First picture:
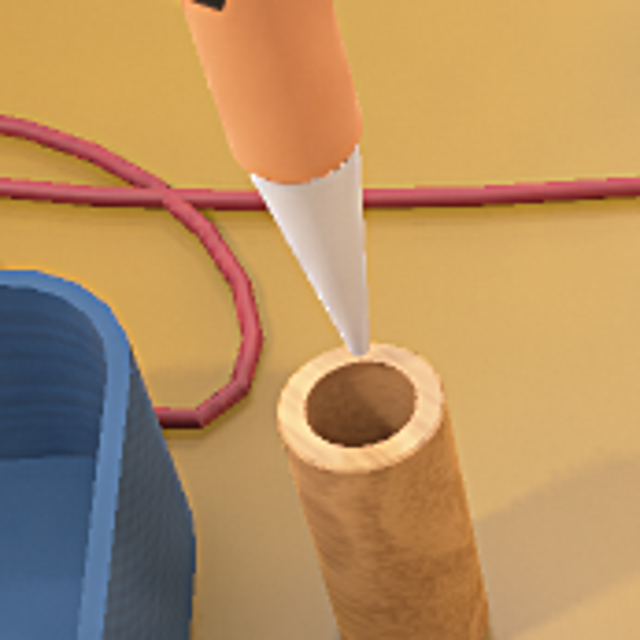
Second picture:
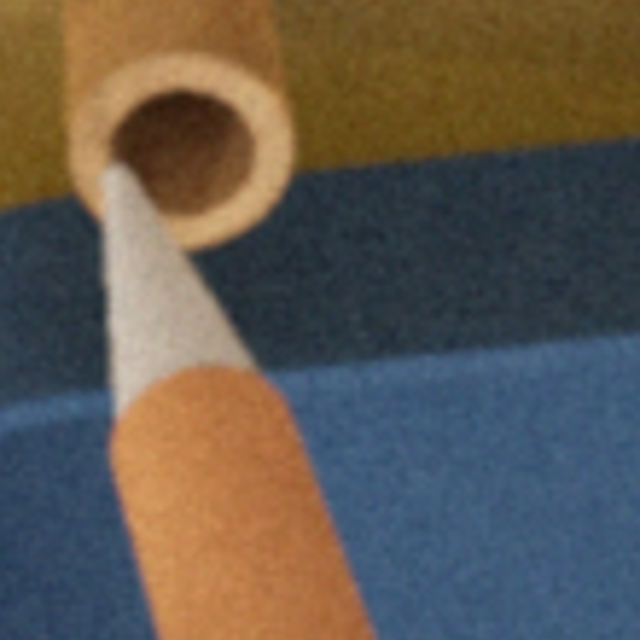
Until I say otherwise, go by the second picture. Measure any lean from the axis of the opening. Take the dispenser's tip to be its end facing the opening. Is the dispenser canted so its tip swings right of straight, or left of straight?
Left

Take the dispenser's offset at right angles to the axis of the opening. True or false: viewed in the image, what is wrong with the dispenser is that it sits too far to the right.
False
